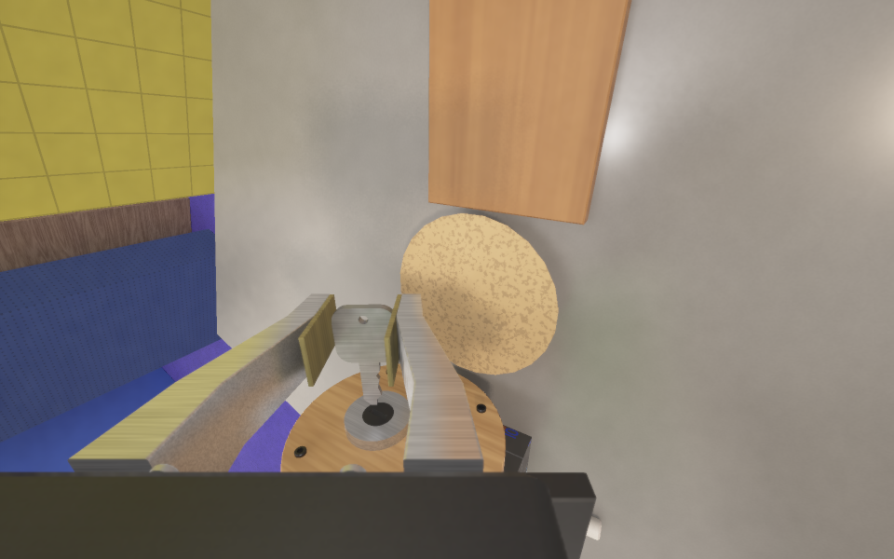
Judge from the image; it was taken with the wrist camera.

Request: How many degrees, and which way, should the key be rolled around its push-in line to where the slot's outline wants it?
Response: 30° clockwise.

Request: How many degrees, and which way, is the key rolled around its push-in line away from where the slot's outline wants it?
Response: 30° counterclockwise.

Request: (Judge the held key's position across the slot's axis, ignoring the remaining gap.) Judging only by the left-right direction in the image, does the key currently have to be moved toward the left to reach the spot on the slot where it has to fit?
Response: No

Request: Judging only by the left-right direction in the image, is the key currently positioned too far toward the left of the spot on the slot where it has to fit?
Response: Yes
